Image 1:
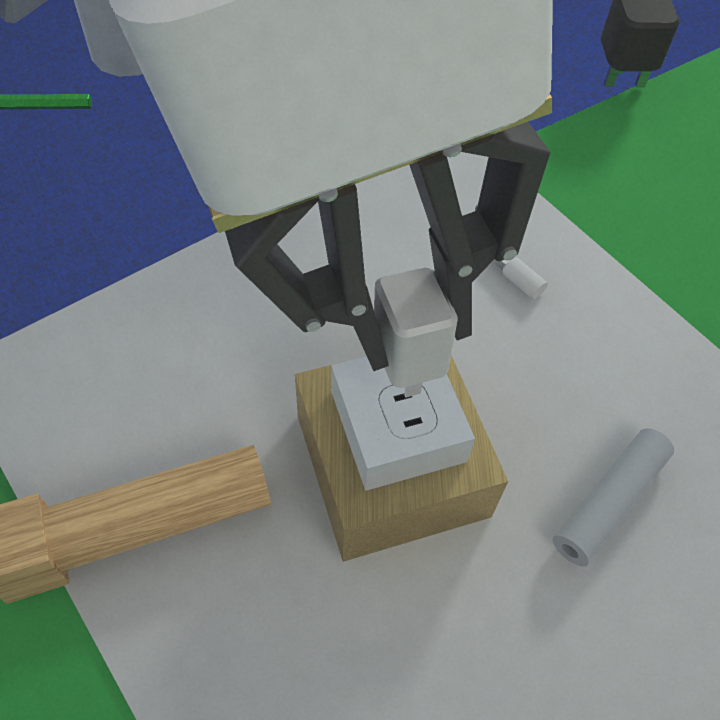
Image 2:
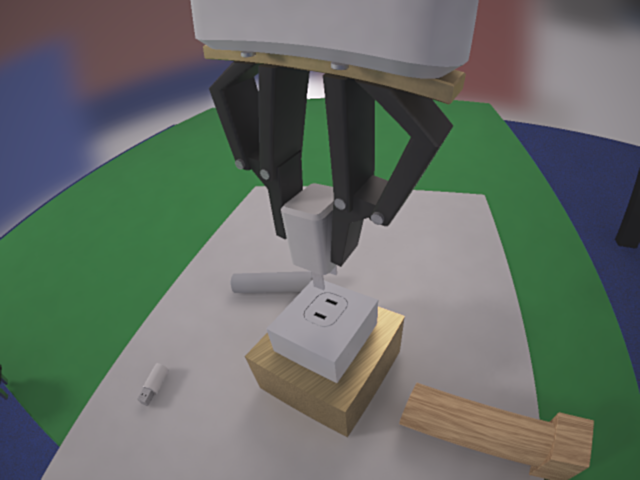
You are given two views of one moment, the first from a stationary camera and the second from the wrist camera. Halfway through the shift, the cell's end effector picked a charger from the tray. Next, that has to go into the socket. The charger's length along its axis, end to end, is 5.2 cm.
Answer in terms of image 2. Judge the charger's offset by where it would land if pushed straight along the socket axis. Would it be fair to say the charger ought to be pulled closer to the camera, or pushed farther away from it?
pushed
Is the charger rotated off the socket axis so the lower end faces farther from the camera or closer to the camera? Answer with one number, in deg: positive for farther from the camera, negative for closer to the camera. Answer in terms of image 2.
2
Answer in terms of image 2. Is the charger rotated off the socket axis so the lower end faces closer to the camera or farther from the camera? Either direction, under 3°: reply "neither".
neither
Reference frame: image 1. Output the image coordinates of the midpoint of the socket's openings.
(407, 409)
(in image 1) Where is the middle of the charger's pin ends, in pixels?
(407, 381)
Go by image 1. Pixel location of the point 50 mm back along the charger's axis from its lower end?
(415, 300)
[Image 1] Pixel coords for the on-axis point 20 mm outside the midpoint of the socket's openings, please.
(412, 384)
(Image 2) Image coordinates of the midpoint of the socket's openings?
(325, 308)
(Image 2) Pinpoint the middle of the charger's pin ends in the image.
(325, 280)
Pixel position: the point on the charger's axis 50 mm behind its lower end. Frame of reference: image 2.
(315, 200)
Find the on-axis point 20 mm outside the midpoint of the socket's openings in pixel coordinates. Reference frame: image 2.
(322, 284)
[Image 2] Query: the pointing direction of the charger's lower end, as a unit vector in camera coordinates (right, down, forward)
[0.11, 0.78, 0.61]
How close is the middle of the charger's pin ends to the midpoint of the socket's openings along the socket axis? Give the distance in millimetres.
23.7 mm
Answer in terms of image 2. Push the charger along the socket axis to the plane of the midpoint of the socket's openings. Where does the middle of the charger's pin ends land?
(329, 310)
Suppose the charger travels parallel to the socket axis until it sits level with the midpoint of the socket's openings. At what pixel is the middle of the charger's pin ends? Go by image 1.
(402, 410)
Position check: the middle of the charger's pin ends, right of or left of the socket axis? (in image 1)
left
